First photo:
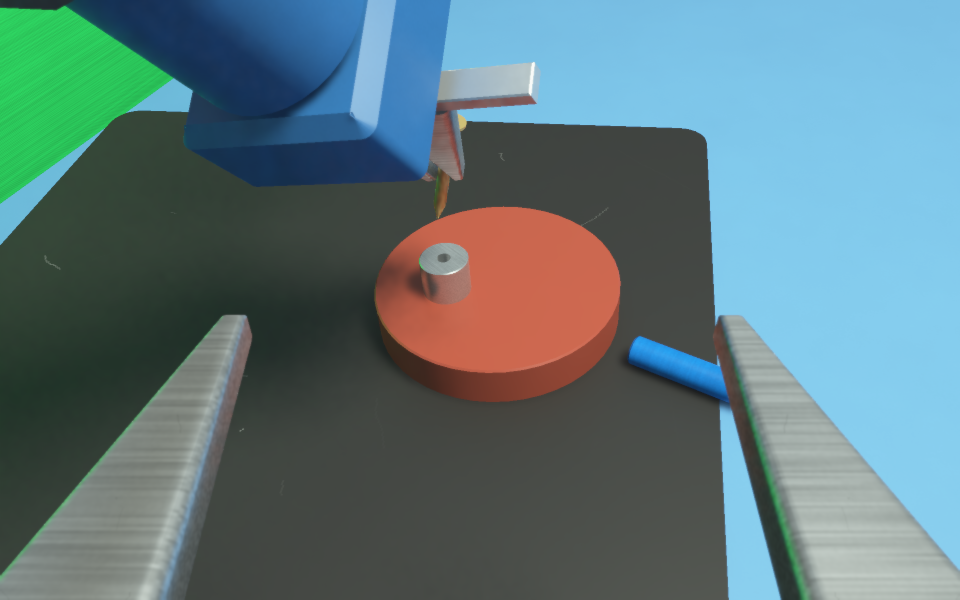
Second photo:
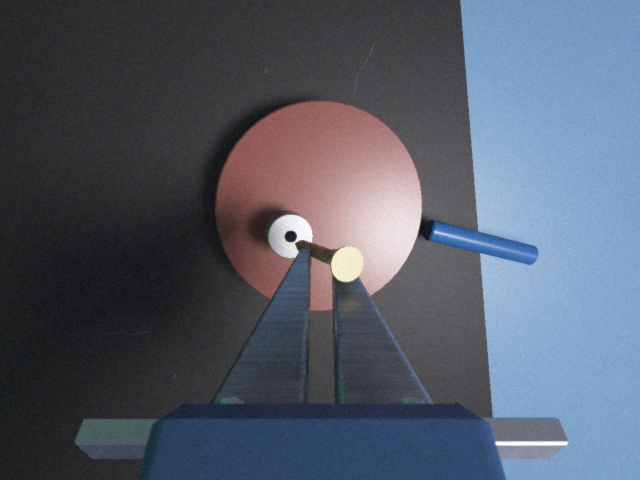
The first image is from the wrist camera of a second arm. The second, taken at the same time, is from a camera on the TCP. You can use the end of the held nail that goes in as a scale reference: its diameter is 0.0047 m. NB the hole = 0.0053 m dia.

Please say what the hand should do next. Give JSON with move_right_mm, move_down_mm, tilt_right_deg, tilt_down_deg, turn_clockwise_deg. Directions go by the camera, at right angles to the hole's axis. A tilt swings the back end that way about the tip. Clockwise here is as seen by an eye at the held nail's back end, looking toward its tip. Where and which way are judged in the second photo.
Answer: {"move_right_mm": 0.6, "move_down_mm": 0.4, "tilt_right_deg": -12, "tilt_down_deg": 1, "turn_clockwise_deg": 0}

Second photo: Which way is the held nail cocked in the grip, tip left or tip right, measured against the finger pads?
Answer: left
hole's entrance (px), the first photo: (443, 257)
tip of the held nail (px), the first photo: (437, 218)
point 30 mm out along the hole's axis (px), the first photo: (435, 194)
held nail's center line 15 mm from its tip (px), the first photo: (442, 186)
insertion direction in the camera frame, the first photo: [0.06, 0.73, 0.68]
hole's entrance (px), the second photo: (290, 236)
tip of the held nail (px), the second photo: (295, 243)
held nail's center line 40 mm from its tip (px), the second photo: (342, 262)
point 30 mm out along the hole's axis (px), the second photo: (301, 249)
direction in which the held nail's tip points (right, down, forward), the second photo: [-0.40, -0.13, 0.91]
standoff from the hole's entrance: 19.0 mm
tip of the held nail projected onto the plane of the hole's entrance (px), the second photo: (289, 235)
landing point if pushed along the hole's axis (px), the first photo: (442, 257)

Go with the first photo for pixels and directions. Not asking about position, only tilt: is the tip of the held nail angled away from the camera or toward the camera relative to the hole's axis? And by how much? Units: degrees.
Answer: away, 4.0°

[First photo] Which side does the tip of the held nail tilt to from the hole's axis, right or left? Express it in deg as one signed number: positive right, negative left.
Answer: -11.6

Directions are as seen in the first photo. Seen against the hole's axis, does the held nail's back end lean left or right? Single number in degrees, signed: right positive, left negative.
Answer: 11.6
